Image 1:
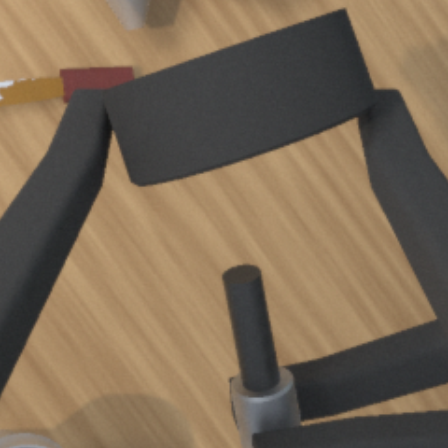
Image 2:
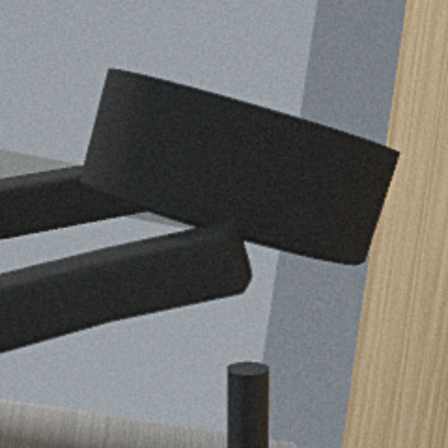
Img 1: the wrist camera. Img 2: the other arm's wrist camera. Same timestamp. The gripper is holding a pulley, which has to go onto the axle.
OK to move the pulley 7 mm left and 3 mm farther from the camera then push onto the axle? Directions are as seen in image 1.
Not yet. Swing the pulley's rear end 8.7 deg right and 15.3 deg closer to the camera, pivoting on its leading end. Then make that move, and push it straight on.
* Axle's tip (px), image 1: [241, 274]
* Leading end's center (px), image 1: [255, 143]
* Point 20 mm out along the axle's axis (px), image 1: [224, 182]
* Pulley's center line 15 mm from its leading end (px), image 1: [229, 70]
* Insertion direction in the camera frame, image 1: [0.19, 0.96, 0.19]
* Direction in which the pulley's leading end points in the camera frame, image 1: [0.32, 0.94, -0.08]
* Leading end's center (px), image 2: [221, 223]
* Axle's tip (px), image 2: [248, 368]
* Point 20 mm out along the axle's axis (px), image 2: [248, 262]
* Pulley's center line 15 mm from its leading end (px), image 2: [246, 136]
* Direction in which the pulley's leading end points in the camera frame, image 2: [-0.27, 0.94, 0.23]
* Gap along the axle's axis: 28 mm
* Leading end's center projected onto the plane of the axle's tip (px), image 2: [222, 379]
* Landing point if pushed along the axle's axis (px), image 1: [278, 275]
